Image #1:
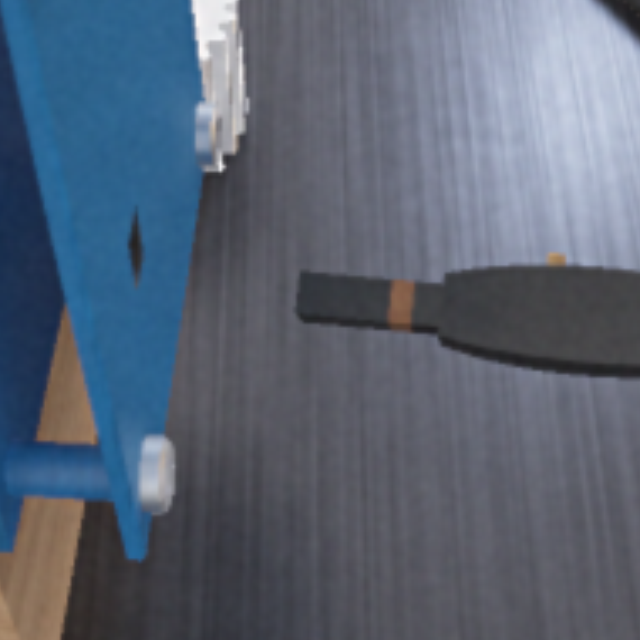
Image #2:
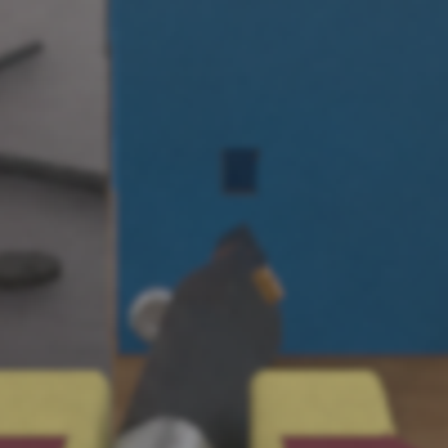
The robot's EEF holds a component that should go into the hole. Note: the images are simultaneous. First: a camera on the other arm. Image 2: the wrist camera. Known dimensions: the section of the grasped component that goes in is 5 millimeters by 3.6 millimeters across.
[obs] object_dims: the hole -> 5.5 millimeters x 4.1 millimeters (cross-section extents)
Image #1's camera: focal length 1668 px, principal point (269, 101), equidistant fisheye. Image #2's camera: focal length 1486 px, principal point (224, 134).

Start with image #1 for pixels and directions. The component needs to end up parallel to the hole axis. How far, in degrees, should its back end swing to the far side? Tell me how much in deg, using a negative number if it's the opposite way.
3
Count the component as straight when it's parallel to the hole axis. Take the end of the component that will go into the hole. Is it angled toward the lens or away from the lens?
Away from the lens
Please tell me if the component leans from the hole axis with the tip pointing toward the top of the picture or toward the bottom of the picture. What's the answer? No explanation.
up
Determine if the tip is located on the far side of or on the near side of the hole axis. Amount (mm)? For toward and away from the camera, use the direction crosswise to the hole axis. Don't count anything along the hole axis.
far side, 5 mm
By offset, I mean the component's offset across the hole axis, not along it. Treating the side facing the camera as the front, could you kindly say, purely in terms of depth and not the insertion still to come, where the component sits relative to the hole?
Behind it
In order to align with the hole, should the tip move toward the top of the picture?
yes
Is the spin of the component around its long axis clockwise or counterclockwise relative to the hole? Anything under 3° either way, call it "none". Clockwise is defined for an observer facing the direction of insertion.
counterclockwise
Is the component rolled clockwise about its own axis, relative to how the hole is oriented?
no
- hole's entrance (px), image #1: (136, 249)
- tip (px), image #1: (300, 297)
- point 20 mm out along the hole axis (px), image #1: (377, 253)
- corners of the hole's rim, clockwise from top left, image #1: (135, 208), (143, 253), (136, 289), (128, 245)
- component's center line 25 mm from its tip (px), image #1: (595, 323)
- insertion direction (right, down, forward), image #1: [-0.99, -0.01, 0.10]
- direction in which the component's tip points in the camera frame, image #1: [-0.98, -0.08, 0.16]
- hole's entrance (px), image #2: (240, 170)
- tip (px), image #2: (243, 247)
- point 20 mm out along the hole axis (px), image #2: (242, 211)
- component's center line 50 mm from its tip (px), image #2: (198, 421)
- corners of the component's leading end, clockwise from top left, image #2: (218, 236), (245, 221), (268, 258), (241, 273)
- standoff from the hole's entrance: 13 mm
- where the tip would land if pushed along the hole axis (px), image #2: (242, 217)
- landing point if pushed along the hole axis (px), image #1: (144, 293)
